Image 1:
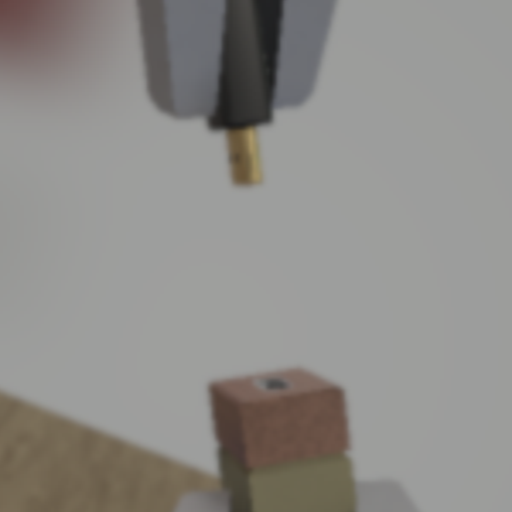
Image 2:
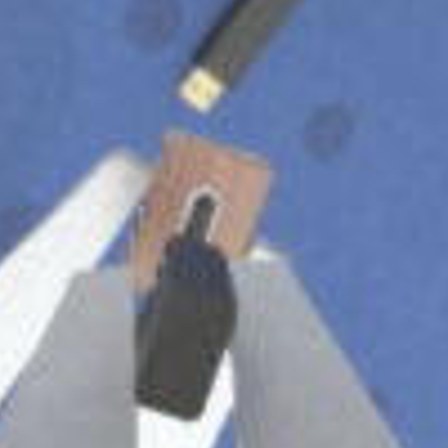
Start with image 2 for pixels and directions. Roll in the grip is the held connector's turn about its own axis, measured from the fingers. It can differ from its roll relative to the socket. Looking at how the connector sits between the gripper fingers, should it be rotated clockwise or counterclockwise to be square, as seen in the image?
Counterclockwise
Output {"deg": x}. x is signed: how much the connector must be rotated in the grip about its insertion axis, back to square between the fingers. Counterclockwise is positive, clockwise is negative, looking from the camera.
{"deg": 22}
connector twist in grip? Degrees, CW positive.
+22°
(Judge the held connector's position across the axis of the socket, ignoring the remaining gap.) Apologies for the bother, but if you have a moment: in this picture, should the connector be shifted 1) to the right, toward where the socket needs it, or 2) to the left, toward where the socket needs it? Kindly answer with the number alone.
1
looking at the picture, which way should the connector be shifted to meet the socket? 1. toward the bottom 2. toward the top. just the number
2
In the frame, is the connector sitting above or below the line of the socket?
Below
